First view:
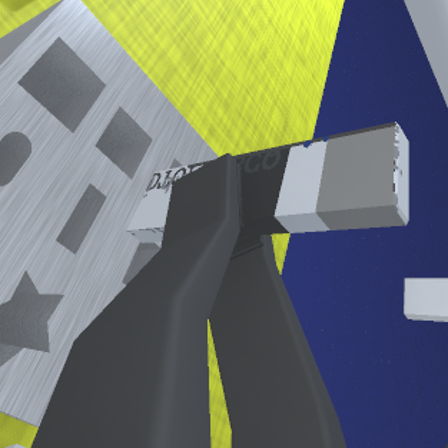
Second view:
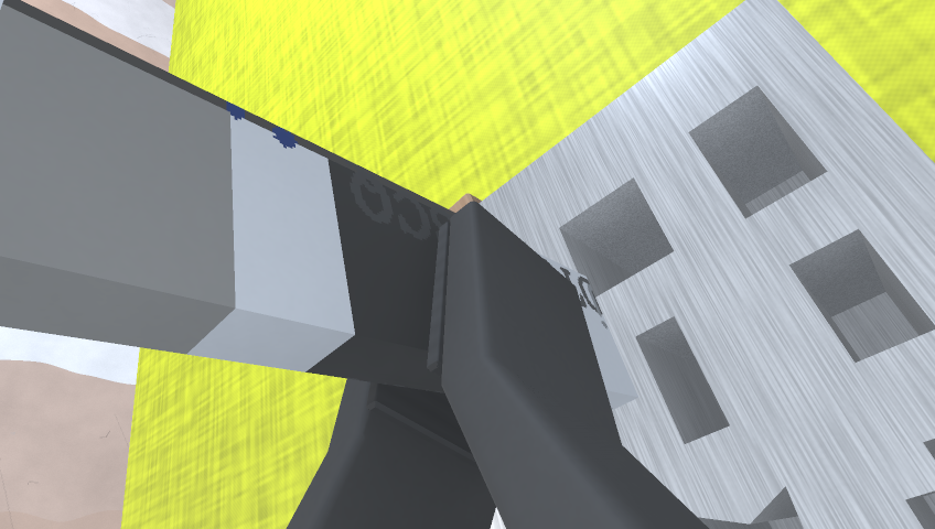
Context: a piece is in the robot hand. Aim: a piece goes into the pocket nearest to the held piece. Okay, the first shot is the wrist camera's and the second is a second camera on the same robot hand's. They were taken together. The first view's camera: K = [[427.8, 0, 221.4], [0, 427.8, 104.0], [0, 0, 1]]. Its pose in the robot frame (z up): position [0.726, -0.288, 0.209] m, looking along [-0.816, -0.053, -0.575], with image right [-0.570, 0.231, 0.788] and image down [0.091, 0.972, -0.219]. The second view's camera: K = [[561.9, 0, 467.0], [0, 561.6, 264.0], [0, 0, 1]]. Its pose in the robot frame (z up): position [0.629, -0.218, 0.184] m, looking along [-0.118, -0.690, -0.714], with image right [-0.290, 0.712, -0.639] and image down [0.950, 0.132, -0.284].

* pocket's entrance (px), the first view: [82, 217]
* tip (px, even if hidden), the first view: [147, 206]
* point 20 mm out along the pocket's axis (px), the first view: [116, 213]
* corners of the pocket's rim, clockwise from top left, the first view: [89, 182], [106, 197], [75, 254], [55, 240]
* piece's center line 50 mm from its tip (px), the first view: [270, 188]
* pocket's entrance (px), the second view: [679, 377]
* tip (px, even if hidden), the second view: [594, 344]
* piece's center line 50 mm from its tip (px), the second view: [365, 268]
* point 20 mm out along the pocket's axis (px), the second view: [640, 363]
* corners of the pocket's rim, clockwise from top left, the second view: [635, 336], [674, 316], [730, 425], [684, 444]
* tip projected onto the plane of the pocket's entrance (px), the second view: [674, 374]
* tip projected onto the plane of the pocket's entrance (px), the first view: [83, 214]
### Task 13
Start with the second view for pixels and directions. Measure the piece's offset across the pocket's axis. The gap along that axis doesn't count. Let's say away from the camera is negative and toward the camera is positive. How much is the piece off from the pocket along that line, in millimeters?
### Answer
-1 mm
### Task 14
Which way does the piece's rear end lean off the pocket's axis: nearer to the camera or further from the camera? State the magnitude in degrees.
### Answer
further, 1 degree
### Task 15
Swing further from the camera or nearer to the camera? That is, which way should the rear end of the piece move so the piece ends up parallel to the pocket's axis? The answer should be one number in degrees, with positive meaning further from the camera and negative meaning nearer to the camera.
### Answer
-1
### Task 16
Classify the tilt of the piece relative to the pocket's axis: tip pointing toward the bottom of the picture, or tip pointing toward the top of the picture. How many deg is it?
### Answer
up, 1 degree
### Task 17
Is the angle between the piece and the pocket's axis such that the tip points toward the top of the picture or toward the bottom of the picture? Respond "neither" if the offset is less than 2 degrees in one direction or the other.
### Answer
neither
